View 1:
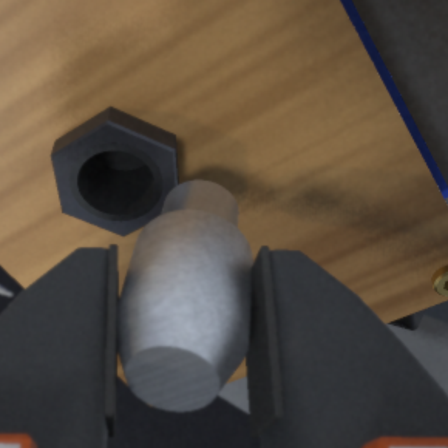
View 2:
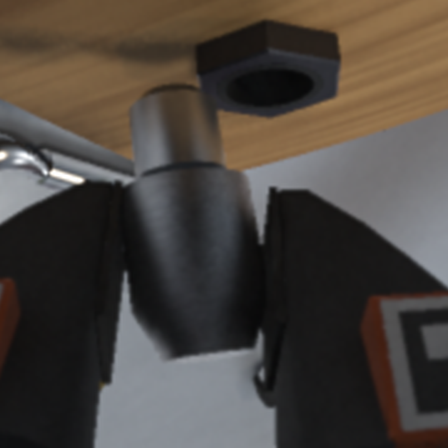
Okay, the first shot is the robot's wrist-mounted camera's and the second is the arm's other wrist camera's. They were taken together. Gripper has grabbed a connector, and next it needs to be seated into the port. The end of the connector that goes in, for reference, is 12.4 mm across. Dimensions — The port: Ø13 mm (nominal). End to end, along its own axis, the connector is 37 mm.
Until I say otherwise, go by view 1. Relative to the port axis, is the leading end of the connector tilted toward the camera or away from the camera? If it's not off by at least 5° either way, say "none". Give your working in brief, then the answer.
Leading end at [201, 206]
30 mm back along its center line: [179, 336]
If it were straight, that would be at [204, 343]
The difference has a component of 4.6 px toward the camera
At about 5.3 px/mm, that's 4.6 / 5.3 = 0.9 mm
Its tail end leans asin(0.9 / 30) = 2° that way, so its leading end points away from the camera
Final answer: none

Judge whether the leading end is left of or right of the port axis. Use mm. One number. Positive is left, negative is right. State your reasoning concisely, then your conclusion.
Leading end at [201, 206], port at [116, 183]
Gap along the axis ≈ 2.0 mm
Pushed straight in, it lands at [201, 199]
Its miss has a component of 86.6 px right
Scale that way ≈ 5.98 px/mm
Offset = 86.6 / 5.98 = 14.5 mm
Final answer: -14.5

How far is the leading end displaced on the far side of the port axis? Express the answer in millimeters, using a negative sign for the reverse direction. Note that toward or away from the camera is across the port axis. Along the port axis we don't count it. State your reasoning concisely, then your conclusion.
View 1: leading end at [201, 206], port at [116, 183]
View 2: leading end at [170, 96], port at [270, 88]
Let g be the gap along the axis, d the offset away from view 1's camera, and s the offset to the right in view 1
s ≈ 14.5 mm
In view 1 it looks 1.3 mm out along the axis: 0.57 g + 0.81 d - 0.09 s = 1.3
In view 2 it looks 0.1 mm out along the axis: 0.9 g - 0.42 d - 0.06 s = 0.1
Solving: g = 1.9 mm, d = 1.9 mm
Final answer: 1.9

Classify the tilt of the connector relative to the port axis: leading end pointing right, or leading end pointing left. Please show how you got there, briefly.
Leading end at [201, 206]
30 mm back along its center line: [179, 336]
If it were straight, that would be at [204, 343]
The difference has a component of 26.1 px left
At about 7.78 px/mm, that's 26.1 / 7.78 = 3.4 mm
Its tail end leans asin(3.4 / 30) = 7° that way, so its leading end points right
Final answer: Right
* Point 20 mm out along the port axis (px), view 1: [103, 263]
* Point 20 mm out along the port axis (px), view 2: [280, 218]
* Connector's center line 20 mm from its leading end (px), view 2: [189, 231]
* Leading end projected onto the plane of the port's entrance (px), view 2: [170, 83]

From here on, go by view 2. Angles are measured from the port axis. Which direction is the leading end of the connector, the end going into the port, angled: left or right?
left

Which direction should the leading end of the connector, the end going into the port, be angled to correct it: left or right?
right
